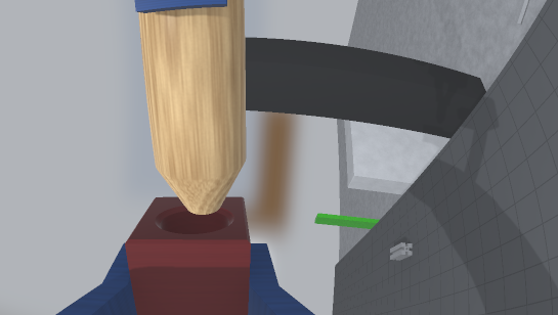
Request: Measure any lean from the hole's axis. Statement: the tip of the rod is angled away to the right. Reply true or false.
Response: true

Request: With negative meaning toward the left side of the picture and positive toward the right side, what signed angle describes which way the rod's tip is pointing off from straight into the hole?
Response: +3°

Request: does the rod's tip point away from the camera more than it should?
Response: yes

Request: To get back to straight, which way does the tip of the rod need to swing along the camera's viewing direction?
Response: Toward the camera

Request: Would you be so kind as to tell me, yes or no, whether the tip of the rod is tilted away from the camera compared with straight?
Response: Yes

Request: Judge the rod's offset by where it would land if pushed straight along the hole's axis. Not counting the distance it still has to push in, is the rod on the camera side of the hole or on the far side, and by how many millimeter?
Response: On the camera side, 20.9 mm.

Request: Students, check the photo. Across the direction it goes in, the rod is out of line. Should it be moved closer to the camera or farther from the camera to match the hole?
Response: Farther

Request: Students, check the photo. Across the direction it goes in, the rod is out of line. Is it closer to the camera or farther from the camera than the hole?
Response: Closer

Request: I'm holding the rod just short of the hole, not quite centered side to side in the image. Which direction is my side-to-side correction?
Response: Leftward.
